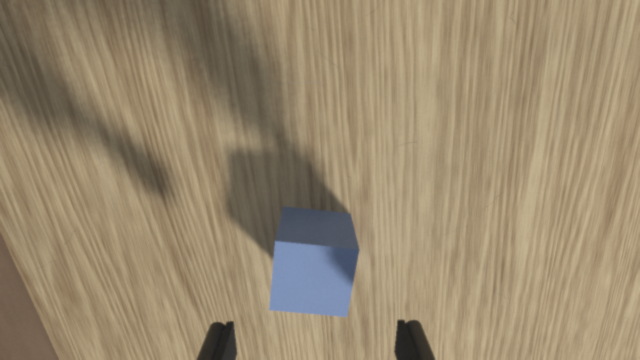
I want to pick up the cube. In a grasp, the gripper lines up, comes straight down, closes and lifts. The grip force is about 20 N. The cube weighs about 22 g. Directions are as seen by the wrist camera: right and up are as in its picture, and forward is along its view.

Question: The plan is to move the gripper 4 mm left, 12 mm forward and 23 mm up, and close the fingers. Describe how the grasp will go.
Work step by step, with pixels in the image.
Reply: Open fingertips: [233, 257] and [377, 256]
Their height above the table: 23 mm
Way in: clear.
The fingers overlap it by 6 mm from their tips.
Width at the pads: 29 mm
Once gripped, the pads press on it head-on.
Weight: about 22 g
Center of mass: [312, 258], 6 mm horizontally from the middle of where it's gripped
The pads can hold that.
Answer: It's held firmly, and lifts cleanly.

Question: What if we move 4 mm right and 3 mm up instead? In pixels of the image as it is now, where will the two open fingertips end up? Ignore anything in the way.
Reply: [247, 328] and [407, 326]

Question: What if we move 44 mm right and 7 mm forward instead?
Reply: [365, 327] and [514, 325]

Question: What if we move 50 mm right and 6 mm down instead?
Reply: [386, 355] and [545, 353]

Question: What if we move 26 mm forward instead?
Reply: [251, 306] and [379, 304]

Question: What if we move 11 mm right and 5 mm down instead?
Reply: [268, 353] and [427, 351]
